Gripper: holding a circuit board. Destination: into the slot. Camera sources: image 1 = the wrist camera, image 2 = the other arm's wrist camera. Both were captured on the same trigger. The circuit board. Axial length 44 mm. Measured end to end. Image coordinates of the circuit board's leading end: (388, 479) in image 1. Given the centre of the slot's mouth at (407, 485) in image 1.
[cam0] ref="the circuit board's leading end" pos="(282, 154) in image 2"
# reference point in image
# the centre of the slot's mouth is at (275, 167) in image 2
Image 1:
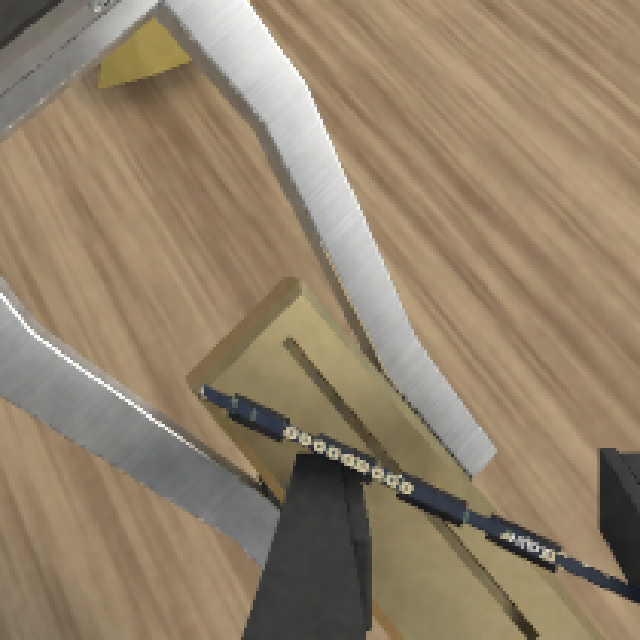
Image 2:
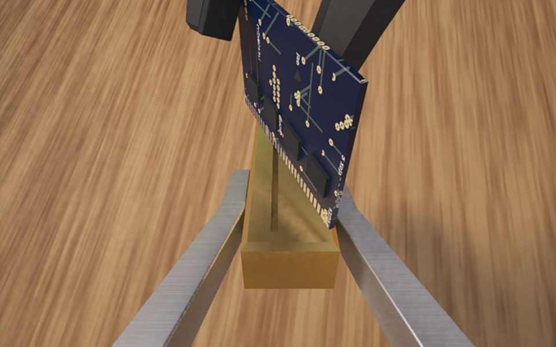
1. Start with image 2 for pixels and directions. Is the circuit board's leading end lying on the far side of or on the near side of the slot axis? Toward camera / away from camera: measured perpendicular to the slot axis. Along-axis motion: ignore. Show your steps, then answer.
Image 2: leading end at (282, 154), slot at (275, 167)
Image 1: leading end at (388, 479), slot at (407, 485)
Let g be the gap along the axis, d the offset away from image 2's camera, and s the offset to the right in image 2
s ≈ 2.3 mm
In image 2 it looks 4.2 mm out along the axis: 0.82 g + 0.57 d - 0.01 s = 4.2
In image 1 it looks -2.9 mm out along the axis: 0.33 g + 0.93 d - 0.18 s = -2.9
Solving: g = 9.3 mm, d = -6.0 mm
=> Near side
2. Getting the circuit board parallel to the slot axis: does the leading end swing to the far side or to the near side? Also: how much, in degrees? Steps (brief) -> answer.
If it were straight, the circuit board would be seen about 58° from end-on
It's seen about 46° from end-on
Its tail end leans 58 - 46 = 12° to the near side, so its leading end points to the far side
=> Near side, 12°
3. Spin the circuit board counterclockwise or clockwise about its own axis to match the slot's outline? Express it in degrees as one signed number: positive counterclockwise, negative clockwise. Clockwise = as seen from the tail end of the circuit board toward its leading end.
-25
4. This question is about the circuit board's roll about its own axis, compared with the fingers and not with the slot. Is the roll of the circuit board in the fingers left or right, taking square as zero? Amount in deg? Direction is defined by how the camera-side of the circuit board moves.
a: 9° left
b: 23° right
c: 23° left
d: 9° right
c
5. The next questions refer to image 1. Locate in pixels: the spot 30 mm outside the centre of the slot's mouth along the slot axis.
(466, 533)
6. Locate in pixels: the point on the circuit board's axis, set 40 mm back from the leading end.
(424, 496)
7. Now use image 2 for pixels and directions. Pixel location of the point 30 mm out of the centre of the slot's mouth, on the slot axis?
(274, 84)
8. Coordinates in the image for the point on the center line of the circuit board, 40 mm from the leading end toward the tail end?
(283, 28)
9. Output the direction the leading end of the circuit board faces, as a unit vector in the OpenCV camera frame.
[0.00, 0.67, 0.75]
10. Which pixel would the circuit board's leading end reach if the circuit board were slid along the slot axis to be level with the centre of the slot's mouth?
(281, 177)
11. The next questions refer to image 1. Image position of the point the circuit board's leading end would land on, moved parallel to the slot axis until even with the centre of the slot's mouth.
(374, 467)
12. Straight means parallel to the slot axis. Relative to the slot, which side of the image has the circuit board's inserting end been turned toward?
Right
